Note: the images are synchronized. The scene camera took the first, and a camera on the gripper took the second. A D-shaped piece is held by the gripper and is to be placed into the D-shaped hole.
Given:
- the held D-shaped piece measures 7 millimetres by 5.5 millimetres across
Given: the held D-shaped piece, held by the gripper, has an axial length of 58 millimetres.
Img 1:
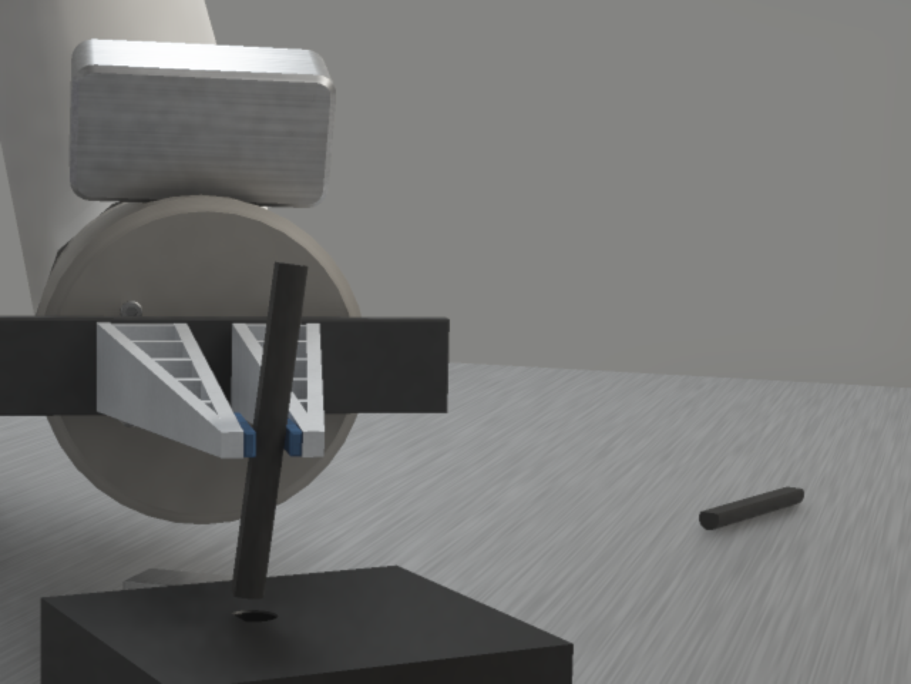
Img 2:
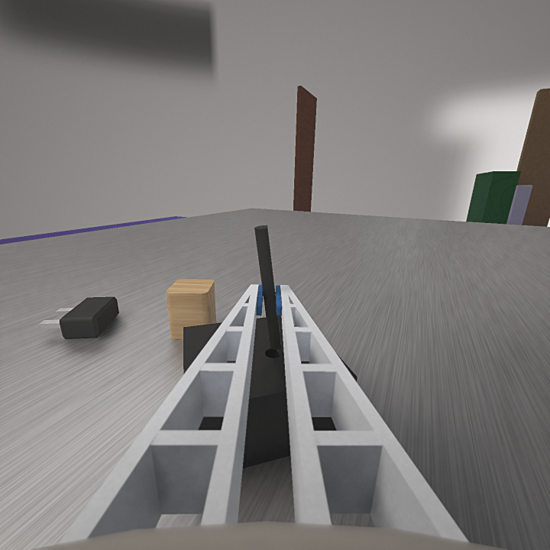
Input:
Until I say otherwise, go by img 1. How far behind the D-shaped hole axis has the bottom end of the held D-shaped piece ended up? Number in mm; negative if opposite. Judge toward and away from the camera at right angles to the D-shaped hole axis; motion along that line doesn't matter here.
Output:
-0.7
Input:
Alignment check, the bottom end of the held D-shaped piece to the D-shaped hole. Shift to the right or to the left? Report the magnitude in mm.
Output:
right, 1.7 mm
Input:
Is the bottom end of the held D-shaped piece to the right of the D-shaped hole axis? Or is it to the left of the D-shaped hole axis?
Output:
left
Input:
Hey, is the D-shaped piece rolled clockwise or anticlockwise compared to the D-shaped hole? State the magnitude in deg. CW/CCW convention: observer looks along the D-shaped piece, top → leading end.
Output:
clockwise, 16°
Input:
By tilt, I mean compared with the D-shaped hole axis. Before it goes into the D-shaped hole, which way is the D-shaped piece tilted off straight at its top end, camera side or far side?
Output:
Far side
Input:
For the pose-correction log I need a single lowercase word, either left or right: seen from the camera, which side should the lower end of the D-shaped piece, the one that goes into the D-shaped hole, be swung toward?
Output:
right
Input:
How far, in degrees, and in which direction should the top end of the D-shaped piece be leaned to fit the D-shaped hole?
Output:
7° to the left
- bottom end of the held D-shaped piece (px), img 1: (244, 594)
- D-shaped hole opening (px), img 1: (253, 616)
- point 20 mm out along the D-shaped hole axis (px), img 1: (254, 503)
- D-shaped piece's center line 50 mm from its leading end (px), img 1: (281, 311)
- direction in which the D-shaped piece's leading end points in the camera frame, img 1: [-0.14, 0.99, 0.05]
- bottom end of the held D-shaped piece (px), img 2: (277, 345)
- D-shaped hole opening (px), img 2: (273, 352)
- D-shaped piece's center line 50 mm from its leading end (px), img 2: (265, 246)
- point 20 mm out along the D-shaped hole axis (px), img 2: (274, 315)
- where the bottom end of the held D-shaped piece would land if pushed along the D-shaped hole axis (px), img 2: (276, 352)
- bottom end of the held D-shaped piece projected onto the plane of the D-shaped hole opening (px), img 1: (243, 616)
